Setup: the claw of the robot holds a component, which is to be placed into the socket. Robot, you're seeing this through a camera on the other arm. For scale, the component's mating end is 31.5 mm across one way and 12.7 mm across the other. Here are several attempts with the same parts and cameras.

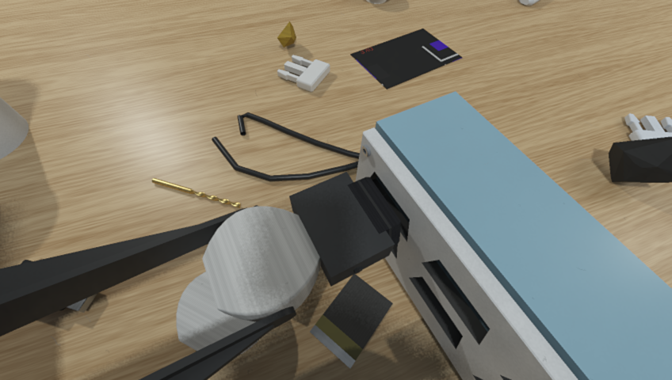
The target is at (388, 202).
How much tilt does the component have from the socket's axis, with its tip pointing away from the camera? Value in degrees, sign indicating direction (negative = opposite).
-1
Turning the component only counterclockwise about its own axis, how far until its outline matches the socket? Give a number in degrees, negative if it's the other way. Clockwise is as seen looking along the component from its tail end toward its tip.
0
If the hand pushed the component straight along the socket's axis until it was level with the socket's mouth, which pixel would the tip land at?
(388, 202)
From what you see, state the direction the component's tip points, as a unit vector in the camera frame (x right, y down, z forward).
[0.88, -0.39, 0.26]
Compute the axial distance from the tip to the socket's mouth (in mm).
3.2 mm

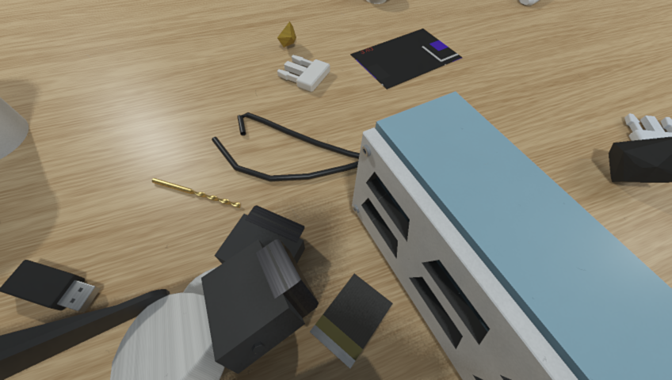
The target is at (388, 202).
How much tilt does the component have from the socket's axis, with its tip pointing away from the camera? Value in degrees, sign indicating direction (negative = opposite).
-8
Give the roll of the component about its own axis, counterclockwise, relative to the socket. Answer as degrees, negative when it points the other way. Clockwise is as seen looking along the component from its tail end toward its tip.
24
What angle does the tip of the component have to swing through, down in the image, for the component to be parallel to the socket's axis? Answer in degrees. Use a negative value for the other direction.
9
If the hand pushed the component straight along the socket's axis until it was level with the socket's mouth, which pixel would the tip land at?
(395, 216)
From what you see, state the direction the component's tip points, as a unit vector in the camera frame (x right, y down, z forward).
[0.82, -0.55, 0.16]
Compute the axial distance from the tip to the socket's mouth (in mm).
45.4 mm

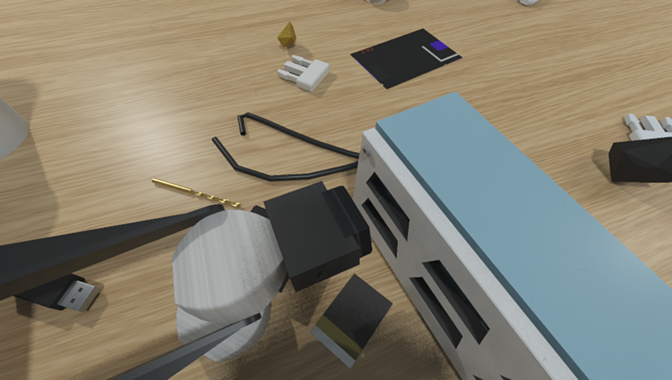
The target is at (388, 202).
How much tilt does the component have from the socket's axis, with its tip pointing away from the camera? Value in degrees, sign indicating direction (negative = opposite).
-3
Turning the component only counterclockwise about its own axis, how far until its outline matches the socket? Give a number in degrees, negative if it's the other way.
-10
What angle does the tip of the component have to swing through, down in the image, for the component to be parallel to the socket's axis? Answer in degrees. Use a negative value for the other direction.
-4
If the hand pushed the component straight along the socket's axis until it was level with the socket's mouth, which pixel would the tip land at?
(385, 200)
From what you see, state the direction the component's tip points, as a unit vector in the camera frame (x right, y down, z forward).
[0.92, -0.34, 0.22]
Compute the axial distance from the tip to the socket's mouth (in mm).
14.5 mm

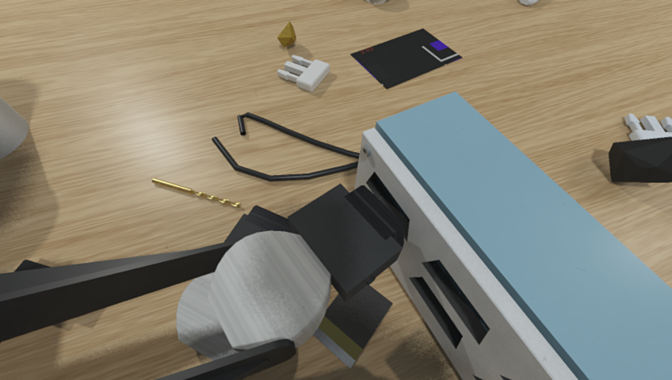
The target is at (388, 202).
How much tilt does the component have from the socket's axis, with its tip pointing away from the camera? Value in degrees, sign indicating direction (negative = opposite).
4
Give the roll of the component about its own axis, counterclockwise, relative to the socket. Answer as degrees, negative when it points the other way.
2
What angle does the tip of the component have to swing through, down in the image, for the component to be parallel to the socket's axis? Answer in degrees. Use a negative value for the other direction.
9
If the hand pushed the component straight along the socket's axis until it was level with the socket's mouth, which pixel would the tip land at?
(390, 206)
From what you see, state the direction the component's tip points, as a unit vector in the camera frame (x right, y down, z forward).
[0.79, -0.50, 0.35]
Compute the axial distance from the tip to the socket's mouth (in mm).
4.8 mm

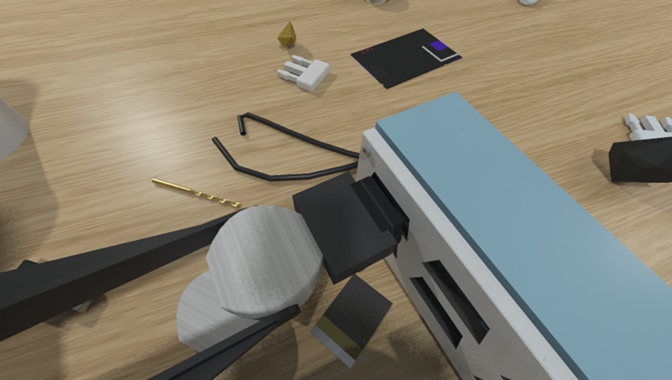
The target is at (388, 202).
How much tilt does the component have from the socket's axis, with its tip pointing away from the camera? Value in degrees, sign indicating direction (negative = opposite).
0
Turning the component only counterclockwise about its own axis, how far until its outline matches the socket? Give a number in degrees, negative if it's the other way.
0
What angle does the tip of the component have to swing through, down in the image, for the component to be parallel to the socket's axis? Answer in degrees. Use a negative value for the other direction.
0
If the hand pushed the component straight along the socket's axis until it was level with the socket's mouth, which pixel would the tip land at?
(388, 202)
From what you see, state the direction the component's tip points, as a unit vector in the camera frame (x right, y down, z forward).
[0.88, -0.39, 0.27]
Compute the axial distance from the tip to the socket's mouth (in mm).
2.0 mm

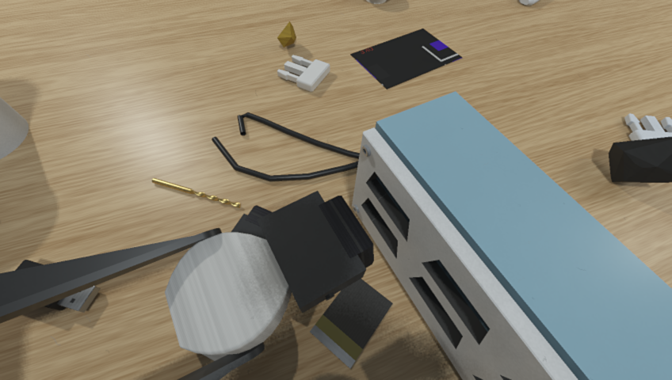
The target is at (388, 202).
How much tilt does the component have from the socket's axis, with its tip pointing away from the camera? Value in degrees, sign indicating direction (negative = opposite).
-1
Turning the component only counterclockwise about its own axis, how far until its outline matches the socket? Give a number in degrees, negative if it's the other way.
2
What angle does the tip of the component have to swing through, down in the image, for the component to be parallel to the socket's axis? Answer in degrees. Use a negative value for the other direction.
2
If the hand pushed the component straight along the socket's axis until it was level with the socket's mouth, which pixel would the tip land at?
(391, 207)
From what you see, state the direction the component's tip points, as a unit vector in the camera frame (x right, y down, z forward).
[0.87, -0.42, 0.26]
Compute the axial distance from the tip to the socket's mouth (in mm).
17.4 mm

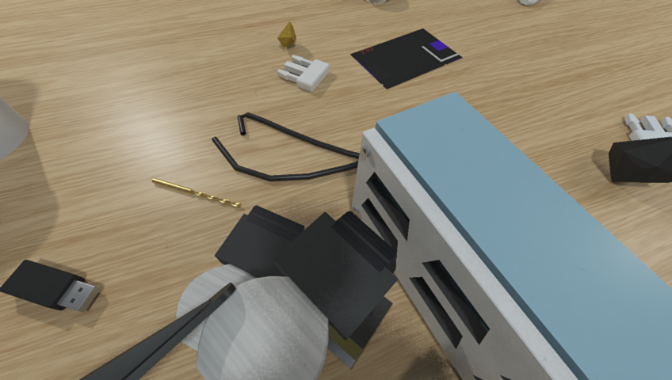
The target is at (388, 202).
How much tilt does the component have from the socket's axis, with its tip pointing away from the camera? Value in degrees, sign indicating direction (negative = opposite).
5
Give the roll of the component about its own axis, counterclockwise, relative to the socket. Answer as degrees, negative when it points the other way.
-3
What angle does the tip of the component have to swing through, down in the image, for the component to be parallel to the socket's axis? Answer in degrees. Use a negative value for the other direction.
17
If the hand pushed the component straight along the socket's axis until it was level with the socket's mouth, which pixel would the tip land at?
(400, 220)
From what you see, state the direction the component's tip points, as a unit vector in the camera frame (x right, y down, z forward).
[0.70, -0.61, 0.37]
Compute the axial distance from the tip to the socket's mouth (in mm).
14.5 mm

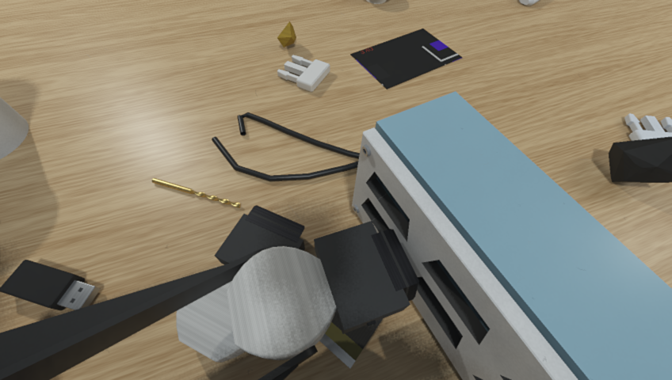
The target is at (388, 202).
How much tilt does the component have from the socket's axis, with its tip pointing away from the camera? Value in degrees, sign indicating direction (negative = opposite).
-2
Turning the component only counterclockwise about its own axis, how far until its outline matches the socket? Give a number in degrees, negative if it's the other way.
0
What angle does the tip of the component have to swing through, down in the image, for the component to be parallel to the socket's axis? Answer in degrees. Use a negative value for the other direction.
-8
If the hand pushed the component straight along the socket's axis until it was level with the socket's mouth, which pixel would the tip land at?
(409, 255)
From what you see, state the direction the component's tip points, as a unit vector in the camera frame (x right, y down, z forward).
[0.94, -0.27, 0.20]
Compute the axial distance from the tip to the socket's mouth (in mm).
3.5 mm
